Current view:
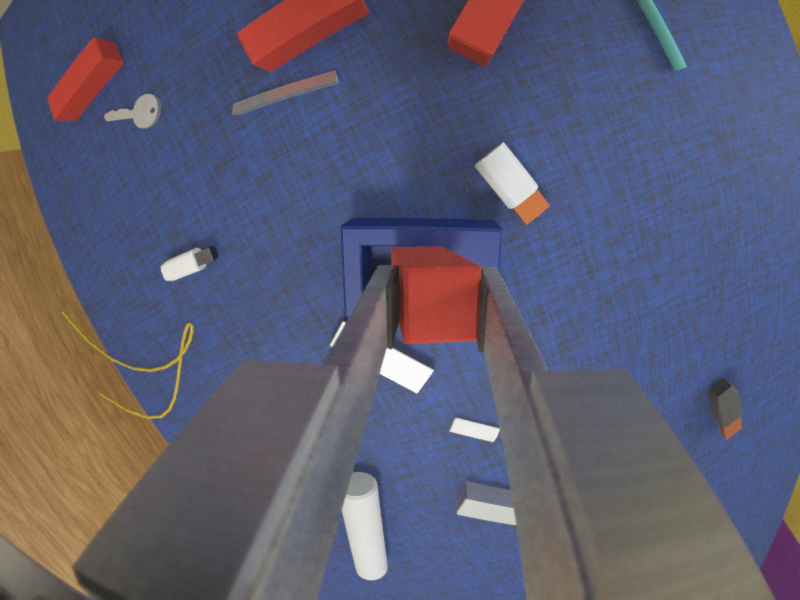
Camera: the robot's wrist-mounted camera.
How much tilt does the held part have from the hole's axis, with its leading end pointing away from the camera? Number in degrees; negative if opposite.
9

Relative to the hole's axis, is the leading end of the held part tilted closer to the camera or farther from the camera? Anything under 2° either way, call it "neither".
Farther

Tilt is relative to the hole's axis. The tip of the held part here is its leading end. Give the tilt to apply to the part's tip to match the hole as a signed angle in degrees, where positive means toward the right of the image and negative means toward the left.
+7°

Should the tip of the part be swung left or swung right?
It should be swung right.

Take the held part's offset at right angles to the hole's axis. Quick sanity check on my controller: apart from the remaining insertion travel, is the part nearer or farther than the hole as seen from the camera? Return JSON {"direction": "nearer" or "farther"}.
{"direction": "nearer"}

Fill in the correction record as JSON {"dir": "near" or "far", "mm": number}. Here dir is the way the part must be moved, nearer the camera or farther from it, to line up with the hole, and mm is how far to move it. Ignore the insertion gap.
{"dir": "far", "mm": 7.3}

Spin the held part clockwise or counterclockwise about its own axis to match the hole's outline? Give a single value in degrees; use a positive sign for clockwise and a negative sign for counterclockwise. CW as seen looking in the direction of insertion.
1

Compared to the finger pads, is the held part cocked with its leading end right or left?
Left
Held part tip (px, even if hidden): [416, 271]
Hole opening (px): [387, 271]
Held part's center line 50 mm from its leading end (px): [436, 297]
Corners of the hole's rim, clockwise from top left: [361, 246], [413, 246], [413, 297], [362, 295]
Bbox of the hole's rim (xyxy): [361, 246, 413, 297]
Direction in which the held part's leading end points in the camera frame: [-0.07, -0.23, 0.97]
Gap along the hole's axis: 9.2 mm
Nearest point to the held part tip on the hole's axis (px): [384, 277]
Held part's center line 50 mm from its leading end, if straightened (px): [407, 315]
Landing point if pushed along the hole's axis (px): [417, 265]
